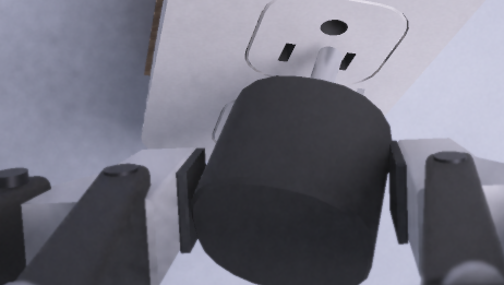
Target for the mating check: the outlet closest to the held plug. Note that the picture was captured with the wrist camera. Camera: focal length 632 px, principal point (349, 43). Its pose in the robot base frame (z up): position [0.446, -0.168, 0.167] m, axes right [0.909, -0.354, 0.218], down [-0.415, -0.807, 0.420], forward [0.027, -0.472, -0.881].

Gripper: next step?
Swing the held plug's back end 13° right and 16° farther from the camera, pivoting on its tip. Twist it 20° clockwise, as seen from its back end. Move the held plug 1.0 mm left and 5.3 mm closer to the camera. Then push it straight in.

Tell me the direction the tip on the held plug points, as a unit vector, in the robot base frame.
[0.46, 0.11, -0.88]

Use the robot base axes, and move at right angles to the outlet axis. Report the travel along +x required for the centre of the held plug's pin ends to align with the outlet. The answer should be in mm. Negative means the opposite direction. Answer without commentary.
+0.2

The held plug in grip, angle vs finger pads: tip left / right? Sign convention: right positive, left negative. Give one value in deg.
+13

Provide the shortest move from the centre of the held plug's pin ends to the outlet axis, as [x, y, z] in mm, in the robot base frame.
[0.2, 4.8, 2.5]

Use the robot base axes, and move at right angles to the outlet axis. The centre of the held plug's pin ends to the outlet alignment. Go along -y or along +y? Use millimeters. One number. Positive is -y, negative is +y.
-4.8

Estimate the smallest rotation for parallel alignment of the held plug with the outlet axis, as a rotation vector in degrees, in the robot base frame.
[17, 6, 9]

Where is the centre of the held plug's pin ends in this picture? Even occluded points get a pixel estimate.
(330, 75)

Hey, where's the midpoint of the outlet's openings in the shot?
(324, 44)

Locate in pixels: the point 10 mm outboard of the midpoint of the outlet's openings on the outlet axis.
(325, 88)

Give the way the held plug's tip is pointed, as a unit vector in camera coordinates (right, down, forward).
[0.18, -0.65, 0.74]

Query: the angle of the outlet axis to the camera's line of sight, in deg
57

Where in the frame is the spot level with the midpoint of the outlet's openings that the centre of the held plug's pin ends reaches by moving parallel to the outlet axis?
(330, 58)

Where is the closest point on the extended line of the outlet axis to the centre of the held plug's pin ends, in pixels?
(325, 62)
